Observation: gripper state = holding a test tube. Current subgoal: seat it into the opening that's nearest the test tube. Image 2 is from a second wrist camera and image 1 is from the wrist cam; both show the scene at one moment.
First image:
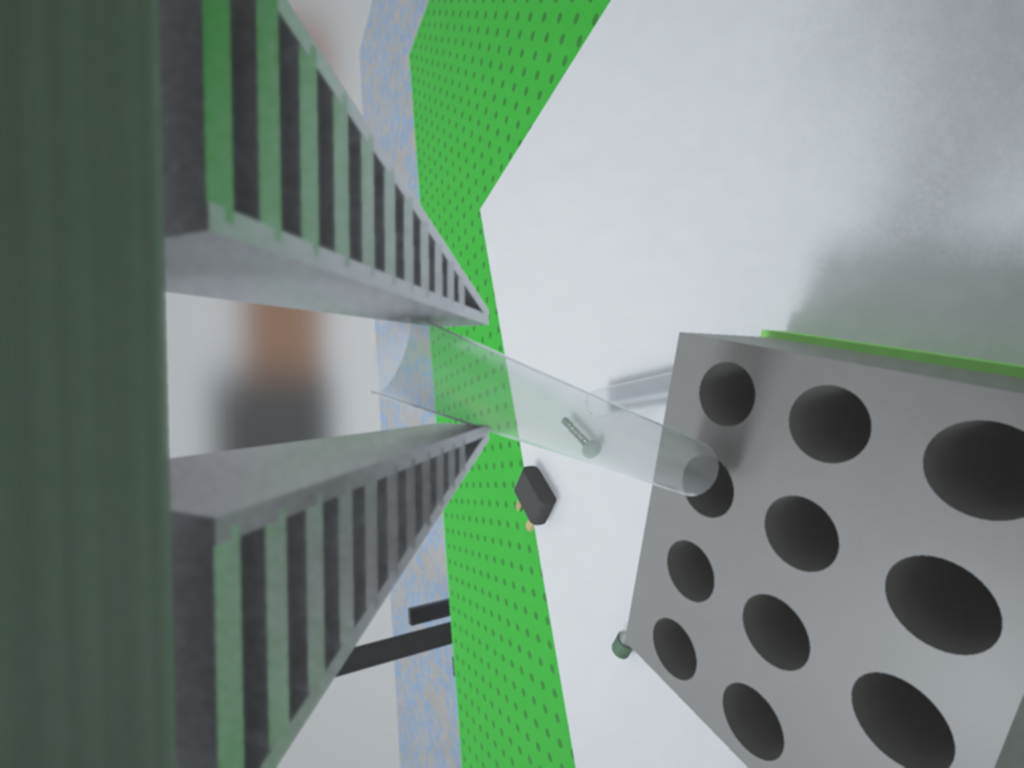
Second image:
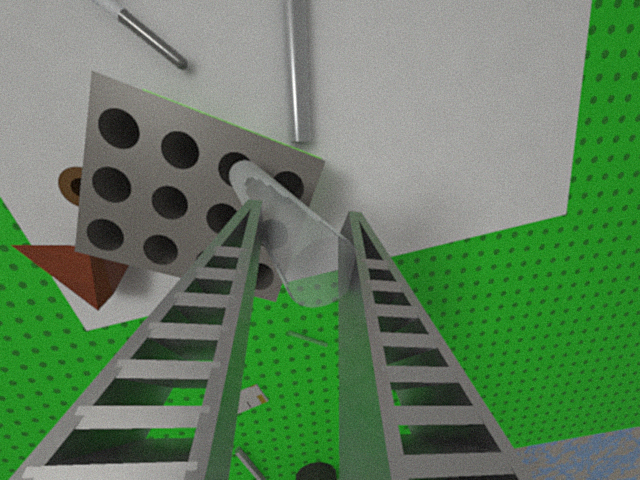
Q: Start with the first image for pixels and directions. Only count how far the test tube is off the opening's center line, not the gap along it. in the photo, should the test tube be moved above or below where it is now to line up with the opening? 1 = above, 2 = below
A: 2
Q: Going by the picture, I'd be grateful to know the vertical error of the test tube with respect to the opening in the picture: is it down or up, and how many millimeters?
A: Up, 6.8 mm
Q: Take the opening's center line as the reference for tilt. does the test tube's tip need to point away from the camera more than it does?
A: no
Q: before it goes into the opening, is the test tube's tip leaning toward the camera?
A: no
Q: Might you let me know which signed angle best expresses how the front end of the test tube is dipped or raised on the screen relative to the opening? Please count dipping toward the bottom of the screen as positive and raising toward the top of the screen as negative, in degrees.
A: +17°
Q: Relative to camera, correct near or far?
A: Far
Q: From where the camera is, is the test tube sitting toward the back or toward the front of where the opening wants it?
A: front
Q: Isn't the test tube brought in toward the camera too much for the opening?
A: Yes
